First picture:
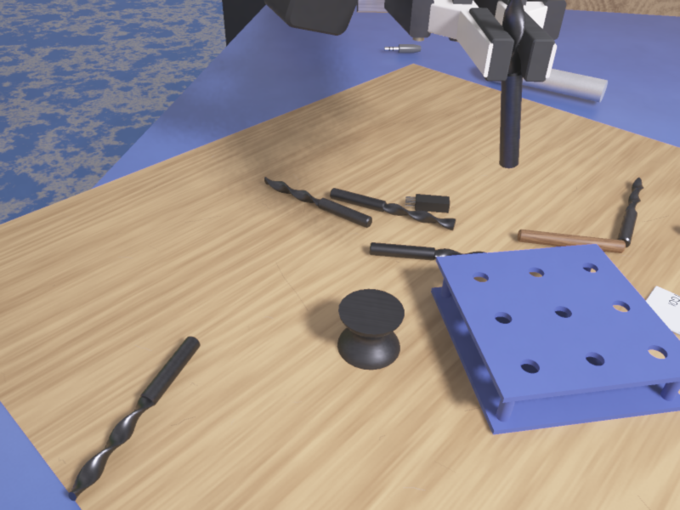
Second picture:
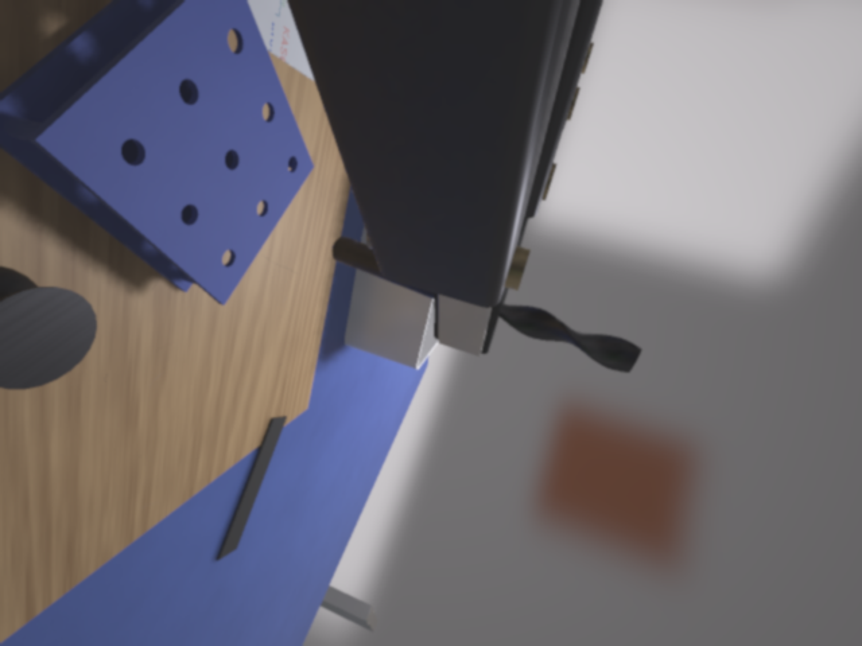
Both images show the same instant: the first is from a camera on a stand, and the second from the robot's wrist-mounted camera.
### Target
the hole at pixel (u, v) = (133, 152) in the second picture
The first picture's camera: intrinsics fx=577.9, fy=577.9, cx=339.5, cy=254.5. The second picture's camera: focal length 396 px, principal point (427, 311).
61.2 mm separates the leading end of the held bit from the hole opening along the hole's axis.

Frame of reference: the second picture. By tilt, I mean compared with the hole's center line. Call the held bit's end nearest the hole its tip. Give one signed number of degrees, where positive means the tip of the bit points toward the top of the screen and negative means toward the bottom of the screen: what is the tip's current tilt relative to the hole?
4
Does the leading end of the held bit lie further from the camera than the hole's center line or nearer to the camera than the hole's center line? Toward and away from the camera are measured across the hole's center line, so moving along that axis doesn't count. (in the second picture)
further
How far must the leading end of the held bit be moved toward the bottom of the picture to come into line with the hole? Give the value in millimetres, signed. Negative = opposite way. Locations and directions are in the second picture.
-10
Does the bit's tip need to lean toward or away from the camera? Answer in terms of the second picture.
It needs to lean toward the camera.
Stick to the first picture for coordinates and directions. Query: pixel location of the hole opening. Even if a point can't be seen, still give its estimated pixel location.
(480, 277)
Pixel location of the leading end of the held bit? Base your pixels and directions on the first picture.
(508, 165)
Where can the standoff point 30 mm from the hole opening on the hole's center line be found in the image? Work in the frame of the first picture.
(493, 220)
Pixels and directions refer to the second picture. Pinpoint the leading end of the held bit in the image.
(338, 247)
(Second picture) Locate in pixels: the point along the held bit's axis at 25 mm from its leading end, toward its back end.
(421, 279)
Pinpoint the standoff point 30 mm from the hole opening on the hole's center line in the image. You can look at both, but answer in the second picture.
(226, 177)
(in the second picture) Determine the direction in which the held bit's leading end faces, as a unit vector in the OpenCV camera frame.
[-0.87, -0.36, 0.33]
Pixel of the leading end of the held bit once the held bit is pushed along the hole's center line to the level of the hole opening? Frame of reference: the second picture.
(150, 193)
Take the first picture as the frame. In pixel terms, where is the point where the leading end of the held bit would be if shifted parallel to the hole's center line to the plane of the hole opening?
(479, 294)
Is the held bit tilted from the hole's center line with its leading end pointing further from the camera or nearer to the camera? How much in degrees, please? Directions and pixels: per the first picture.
1° nearer
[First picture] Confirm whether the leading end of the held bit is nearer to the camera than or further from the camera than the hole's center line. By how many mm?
12 mm nearer
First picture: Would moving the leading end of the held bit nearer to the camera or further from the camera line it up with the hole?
further
